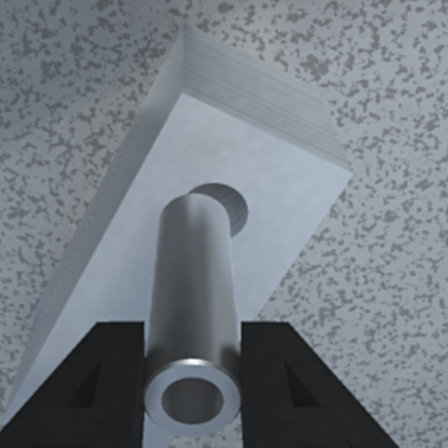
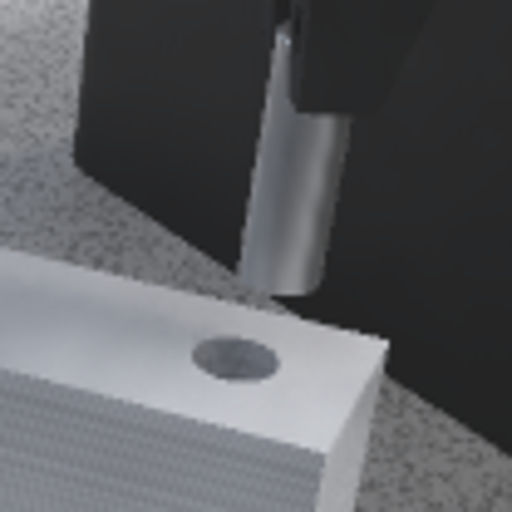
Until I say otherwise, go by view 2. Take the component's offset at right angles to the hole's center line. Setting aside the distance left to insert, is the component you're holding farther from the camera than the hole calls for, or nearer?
Farther
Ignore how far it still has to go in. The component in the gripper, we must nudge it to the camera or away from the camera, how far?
To the camera, 3 mm.
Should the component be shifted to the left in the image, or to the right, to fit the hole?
It should be shifted to the left.
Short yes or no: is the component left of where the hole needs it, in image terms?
No
